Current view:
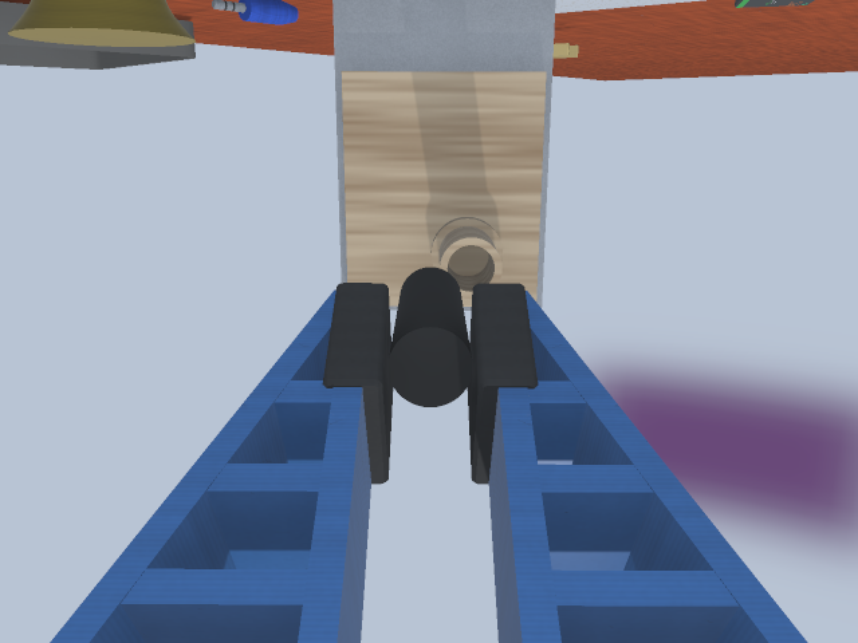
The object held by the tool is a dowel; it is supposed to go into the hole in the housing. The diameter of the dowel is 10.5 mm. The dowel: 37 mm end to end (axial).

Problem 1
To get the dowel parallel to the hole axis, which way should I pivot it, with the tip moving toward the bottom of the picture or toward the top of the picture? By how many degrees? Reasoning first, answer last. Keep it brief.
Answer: Tip at [430, 296]
30 mm back along its center line: [430, 351]
If it were straight, that would be at [430, 349]
The difference has a component of 1.5 px toward the bottom of the picture
At about 7.22 px/mm, that's 1.5 / 7.22 = 0.2 mm
Its rear end leans asin(0.2 / 30) = 0° that way
=> 0°
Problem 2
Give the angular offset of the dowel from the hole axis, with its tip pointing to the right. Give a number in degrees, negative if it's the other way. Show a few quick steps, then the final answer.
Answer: Tip at [430, 296]
30 mm back along its center line: [430, 351]
If it were straight, that would be at [430, 349]
The difference has a component of 0.1 px to the left
At about 7.57 px/mm, that's 0.1 / 7.57 = 0.0 mm
Its rear end leans asin(0.0 / 30) = 0° that way
=> 0
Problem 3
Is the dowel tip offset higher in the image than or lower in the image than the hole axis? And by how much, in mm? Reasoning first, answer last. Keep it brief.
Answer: Tip at [430, 296], hole at [471, 268]
Gap along the axis ≈ 47.9 mm
Pushed straight in, it lands at [430, 249]
Its miss has a component of 18.9 px toward the top of the picture
Scale that way ≈ 4.18 px/mm
Offset = 18.9 / 4.18 = 4.5 mm
=> Higher, 4.5 mm
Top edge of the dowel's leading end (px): [430, 267]
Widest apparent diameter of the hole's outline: 47 px
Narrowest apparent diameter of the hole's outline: 46 px
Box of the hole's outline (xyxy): [447, 245, 494, 291]
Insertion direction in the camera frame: [0.00, -0.27, 0.96]
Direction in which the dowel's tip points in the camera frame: [0.00, -0.27, 0.96]
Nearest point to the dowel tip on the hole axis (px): [485, 322]
